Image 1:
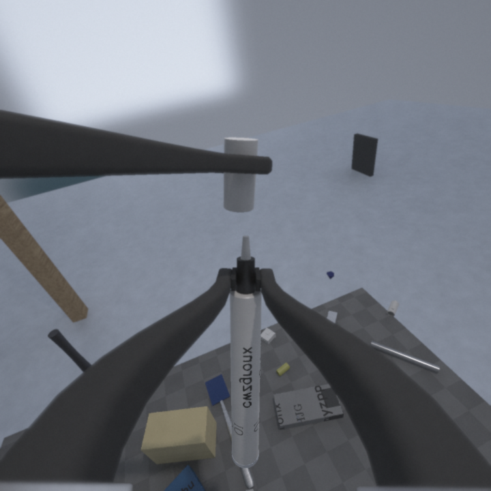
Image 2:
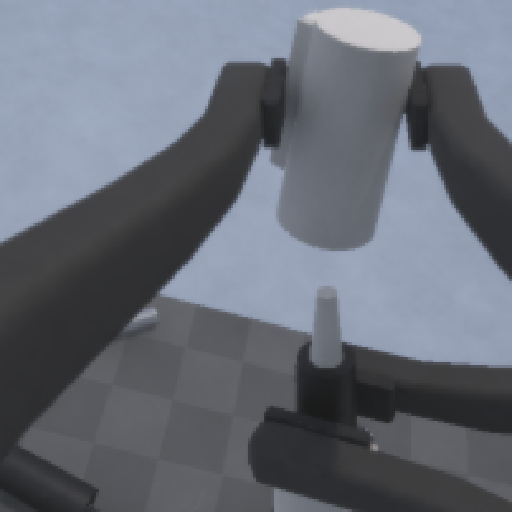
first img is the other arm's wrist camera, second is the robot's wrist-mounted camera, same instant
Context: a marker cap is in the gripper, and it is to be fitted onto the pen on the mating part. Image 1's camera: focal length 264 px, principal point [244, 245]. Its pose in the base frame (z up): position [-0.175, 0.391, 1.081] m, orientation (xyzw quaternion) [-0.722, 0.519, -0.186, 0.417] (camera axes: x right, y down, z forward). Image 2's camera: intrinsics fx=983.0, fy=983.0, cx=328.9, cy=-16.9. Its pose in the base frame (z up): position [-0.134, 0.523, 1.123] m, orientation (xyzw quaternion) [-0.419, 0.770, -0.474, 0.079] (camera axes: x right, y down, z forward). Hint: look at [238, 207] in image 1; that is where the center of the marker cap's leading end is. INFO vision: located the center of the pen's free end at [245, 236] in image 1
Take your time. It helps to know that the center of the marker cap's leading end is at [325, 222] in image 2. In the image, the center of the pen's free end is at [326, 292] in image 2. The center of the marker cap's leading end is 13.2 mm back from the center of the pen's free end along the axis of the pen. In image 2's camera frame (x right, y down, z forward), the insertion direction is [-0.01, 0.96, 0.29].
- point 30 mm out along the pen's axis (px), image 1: [246, 168]
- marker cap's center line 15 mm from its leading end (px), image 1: [239, 173]
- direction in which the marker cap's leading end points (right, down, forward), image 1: [-0.05, 0.90, 0.43]
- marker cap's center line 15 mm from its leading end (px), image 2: [347, 123]
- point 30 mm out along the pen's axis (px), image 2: [328, 96]
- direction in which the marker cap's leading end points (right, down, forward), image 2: [-0.19, 0.93, 0.31]
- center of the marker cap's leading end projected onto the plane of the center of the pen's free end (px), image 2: [324, 307]
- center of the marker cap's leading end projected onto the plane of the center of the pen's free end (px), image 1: [238, 236]
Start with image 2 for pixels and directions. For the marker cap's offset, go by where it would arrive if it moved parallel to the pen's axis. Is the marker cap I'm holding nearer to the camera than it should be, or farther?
It's nearer than it should be.
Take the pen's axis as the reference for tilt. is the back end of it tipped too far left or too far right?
right
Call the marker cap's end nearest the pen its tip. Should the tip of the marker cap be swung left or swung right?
It should be swung right.
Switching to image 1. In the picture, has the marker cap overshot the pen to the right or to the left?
It has overshot to the left.
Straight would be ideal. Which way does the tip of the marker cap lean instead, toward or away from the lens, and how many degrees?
Away from the lens, 10°
